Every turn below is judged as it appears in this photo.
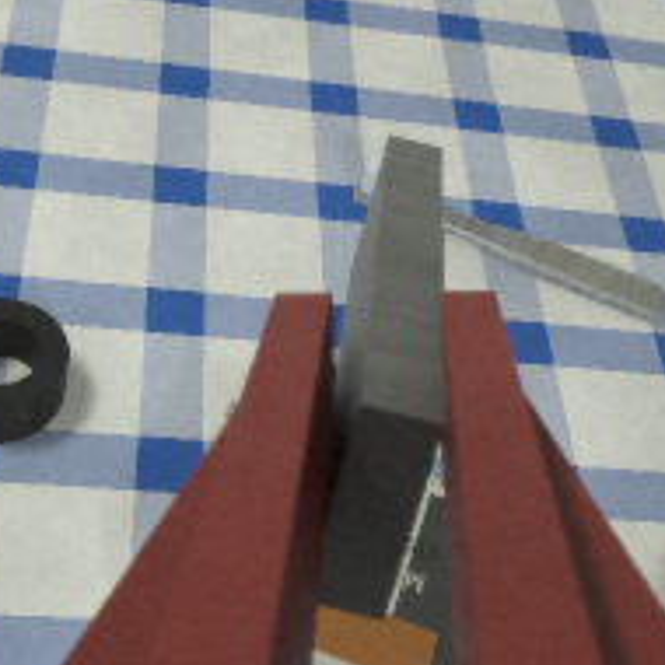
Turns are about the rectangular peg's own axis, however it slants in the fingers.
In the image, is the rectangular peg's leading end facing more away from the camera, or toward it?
Away
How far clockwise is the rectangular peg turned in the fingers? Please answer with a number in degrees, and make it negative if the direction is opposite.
15
